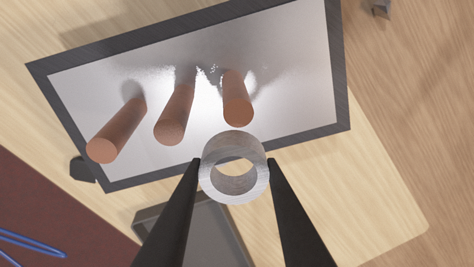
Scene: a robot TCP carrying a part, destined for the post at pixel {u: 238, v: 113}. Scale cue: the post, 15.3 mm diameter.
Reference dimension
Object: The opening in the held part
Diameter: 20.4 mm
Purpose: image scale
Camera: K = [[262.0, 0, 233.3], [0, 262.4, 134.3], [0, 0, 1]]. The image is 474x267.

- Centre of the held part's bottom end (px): (233, 158)
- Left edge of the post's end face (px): (223, 115)
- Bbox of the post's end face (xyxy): [223, 98, 253, 127]
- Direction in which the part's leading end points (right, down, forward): [0.00, -0.44, 0.90]
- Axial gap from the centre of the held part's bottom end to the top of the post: 12.0 mm
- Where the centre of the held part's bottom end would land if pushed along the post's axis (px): (232, 146)
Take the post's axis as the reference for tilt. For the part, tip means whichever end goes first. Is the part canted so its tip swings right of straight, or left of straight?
Right
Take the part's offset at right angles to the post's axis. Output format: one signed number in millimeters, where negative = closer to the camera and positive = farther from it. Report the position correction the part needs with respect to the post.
-17.7
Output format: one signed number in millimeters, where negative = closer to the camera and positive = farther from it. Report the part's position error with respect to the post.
17.7
